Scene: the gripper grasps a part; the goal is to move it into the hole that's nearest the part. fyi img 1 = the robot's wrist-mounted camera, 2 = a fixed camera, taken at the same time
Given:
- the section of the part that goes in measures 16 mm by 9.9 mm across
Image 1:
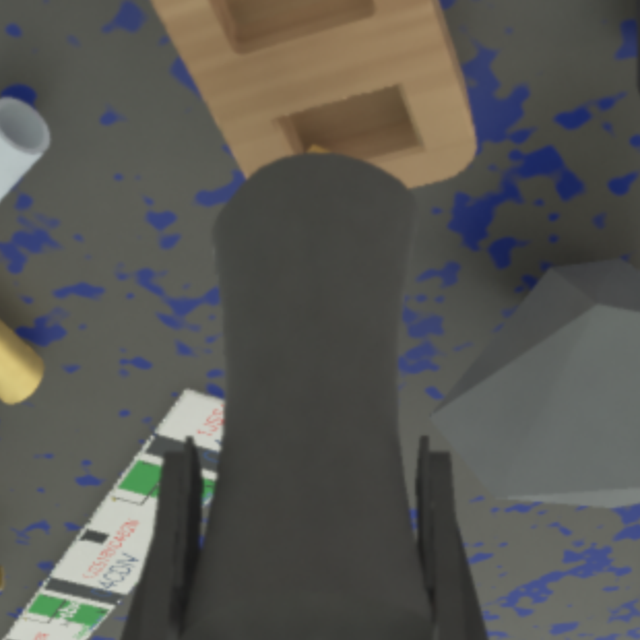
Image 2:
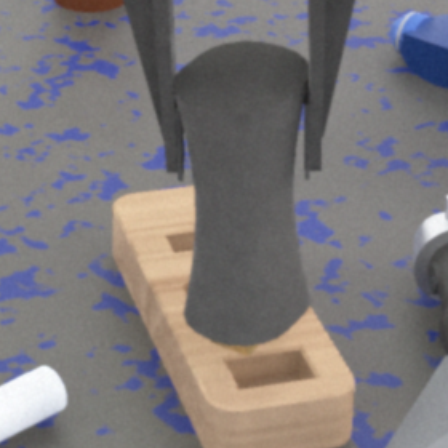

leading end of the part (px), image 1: (315, 189)
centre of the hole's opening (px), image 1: (349, 135)
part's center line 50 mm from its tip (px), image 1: (307, 509)
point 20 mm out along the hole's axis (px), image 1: (356, 230)
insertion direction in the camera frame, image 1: [-0.05, -0.82, 0.57]
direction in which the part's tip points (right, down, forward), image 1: [0.00, -0.86, 0.51]
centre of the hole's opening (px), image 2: (270, 367)
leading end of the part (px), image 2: (248, 331)
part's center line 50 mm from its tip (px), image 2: (243, 144)
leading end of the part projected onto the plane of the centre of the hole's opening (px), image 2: (246, 369)
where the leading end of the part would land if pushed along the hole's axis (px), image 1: (313, 142)
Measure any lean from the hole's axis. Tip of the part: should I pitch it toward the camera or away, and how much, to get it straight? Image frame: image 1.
Away, 4.0°
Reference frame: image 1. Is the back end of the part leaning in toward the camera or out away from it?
away
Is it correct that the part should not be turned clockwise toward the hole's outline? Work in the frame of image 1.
No
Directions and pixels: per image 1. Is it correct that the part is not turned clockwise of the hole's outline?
Yes
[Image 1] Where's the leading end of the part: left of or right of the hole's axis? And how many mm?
left, 5.3 mm
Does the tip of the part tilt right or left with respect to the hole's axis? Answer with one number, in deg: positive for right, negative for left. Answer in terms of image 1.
2.7
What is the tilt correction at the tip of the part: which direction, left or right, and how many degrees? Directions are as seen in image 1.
Left, 2.7°
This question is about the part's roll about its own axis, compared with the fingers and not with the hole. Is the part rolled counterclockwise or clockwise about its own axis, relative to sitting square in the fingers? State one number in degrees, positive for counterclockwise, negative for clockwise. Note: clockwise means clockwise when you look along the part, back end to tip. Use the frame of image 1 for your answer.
-31.8
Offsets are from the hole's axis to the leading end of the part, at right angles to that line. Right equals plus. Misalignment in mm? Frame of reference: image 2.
-5.3 mm
